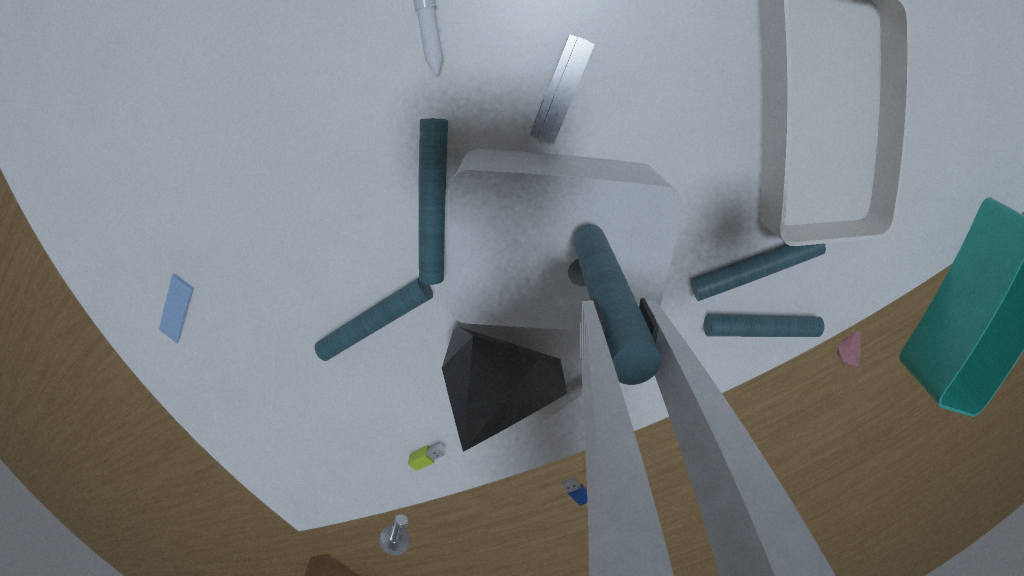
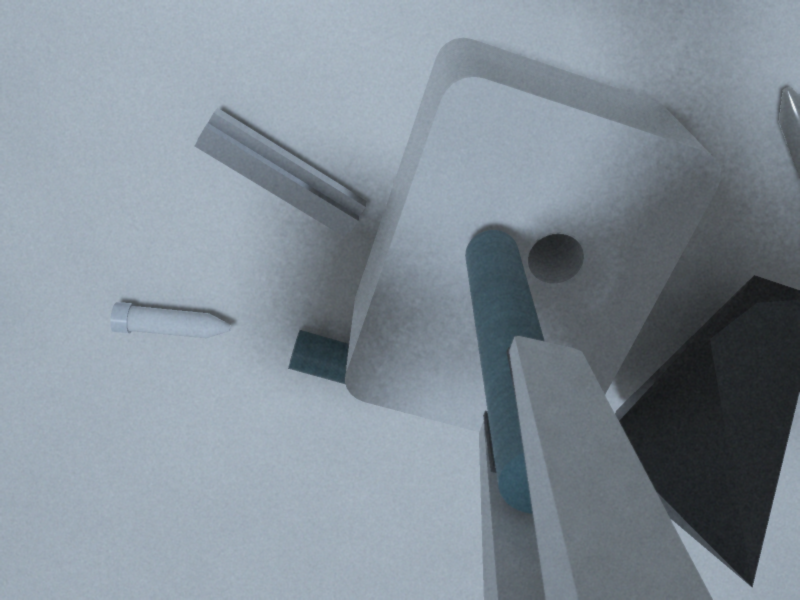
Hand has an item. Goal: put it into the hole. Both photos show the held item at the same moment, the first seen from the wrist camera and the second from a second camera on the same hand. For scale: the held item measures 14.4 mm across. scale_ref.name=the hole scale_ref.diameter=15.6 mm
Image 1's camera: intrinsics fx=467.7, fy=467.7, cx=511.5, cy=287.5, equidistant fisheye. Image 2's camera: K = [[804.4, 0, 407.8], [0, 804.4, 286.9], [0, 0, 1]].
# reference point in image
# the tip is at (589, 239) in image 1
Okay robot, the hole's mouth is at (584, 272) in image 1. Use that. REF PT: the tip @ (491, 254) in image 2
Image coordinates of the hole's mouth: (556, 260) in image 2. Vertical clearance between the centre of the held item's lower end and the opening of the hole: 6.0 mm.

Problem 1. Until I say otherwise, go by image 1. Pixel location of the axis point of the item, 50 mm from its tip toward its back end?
(610, 294)
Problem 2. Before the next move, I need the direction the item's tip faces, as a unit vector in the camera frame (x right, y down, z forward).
[0.00, -0.47, 0.88]
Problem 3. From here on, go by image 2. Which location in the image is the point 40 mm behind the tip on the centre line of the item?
(508, 331)
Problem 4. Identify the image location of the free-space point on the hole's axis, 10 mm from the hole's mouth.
(562, 277)
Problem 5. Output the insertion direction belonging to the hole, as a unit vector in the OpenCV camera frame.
[0.00, -0.48, 0.88]
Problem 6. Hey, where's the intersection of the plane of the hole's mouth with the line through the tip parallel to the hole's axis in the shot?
(490, 244)
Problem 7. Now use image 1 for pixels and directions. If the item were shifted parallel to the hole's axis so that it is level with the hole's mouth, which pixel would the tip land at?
(587, 234)
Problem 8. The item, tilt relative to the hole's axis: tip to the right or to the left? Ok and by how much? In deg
Left, 1°
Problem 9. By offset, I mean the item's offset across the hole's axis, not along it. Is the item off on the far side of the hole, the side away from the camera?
No
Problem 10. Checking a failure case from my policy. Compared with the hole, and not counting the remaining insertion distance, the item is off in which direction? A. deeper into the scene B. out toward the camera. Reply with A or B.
B
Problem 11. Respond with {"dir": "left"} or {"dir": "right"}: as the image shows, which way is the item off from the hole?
{"dir": "right"}
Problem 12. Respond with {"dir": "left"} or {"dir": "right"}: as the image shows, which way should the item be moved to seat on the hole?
{"dir": "left"}
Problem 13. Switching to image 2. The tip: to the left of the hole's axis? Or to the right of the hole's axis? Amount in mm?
Left, 16.3 mm
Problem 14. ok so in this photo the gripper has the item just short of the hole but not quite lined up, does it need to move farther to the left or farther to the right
farther to the right
